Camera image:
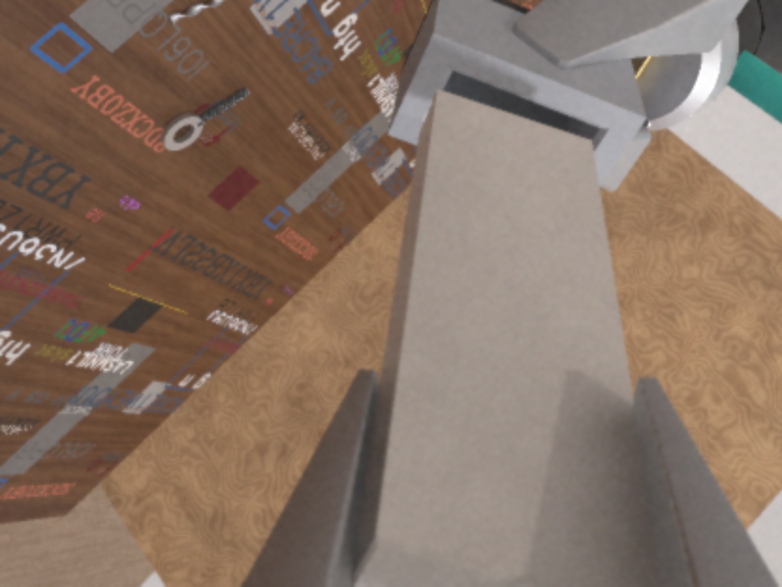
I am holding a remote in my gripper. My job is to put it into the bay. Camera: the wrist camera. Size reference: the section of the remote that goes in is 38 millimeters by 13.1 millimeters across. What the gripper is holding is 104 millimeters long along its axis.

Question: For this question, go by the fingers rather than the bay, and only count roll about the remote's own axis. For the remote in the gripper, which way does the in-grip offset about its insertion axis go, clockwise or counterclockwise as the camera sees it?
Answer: clockwise
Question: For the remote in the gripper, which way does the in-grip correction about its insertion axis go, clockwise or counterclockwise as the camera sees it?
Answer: counterclockwise
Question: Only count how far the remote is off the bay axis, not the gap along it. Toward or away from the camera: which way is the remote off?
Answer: Toward the camera
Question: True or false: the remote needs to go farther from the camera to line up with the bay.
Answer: True
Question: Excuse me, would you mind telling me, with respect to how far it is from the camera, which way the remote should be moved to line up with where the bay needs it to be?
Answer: Farther from the camera
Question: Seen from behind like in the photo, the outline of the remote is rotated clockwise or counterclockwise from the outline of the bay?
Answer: counterclockwise
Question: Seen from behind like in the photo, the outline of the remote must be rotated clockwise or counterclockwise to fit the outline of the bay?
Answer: clockwise
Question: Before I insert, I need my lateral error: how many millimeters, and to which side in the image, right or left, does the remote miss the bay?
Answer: 2.3 mm, left
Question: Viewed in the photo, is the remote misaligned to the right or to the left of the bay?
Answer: Left
